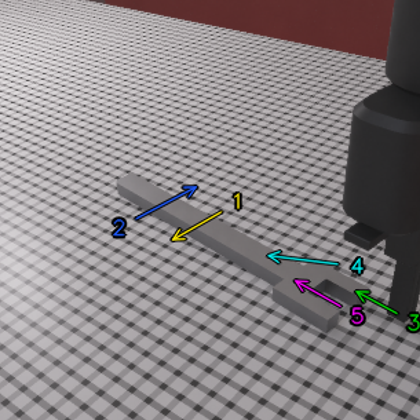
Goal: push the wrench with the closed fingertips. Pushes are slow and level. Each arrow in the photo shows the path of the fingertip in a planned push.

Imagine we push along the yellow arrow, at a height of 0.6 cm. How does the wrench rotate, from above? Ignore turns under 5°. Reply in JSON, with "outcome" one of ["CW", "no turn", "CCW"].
{"outcome": "CCW"}
